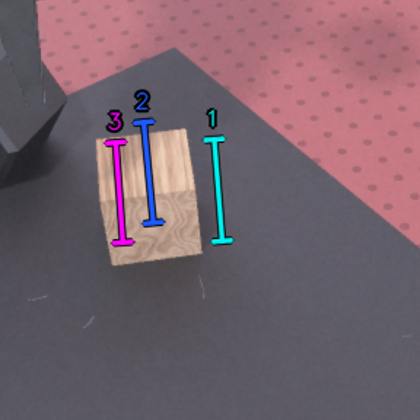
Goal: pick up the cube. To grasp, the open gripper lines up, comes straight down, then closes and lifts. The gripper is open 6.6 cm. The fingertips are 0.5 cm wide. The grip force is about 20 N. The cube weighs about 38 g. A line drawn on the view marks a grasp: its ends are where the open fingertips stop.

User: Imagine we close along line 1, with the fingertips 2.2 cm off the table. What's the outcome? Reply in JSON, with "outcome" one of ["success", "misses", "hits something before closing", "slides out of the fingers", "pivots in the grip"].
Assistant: {"outcome": "misses"}
